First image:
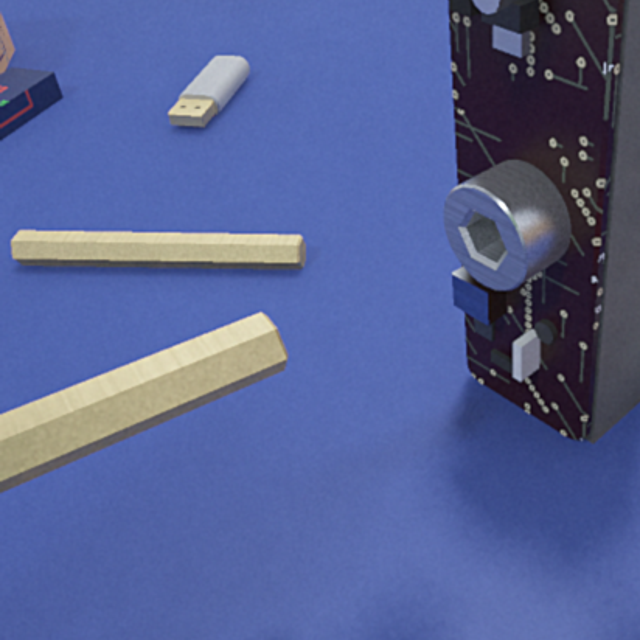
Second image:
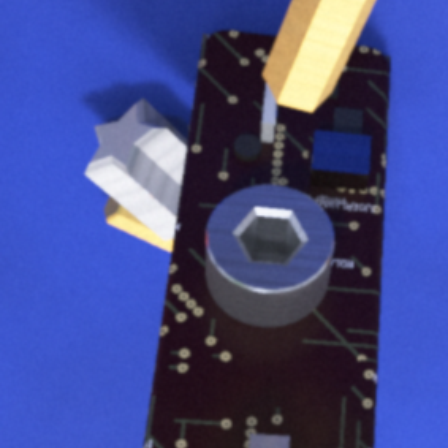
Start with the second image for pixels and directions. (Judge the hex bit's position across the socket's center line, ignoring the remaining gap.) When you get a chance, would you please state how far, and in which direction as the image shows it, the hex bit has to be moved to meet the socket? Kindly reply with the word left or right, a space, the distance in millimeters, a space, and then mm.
left 2.0 mm
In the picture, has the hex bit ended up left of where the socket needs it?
No
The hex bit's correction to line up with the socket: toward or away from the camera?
Away
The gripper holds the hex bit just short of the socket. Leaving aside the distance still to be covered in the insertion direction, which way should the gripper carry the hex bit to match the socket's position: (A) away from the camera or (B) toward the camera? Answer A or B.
A
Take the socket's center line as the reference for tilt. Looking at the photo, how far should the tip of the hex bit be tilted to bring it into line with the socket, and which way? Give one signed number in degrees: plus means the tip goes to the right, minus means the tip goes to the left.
12°
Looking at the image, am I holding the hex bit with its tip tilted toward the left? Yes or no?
Yes
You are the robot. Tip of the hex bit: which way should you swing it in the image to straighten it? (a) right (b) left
a
